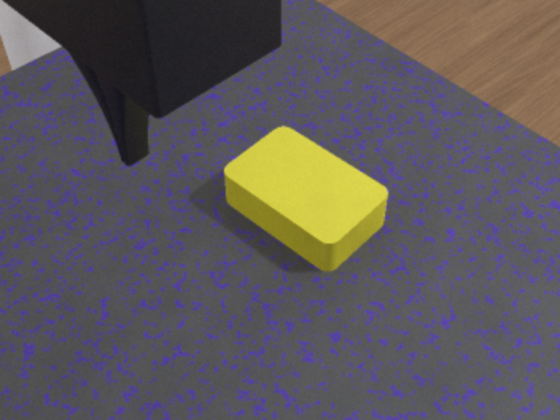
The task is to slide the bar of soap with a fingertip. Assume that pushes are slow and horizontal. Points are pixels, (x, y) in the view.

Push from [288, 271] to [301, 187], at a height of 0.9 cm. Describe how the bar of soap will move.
It slides along with almost no turn.
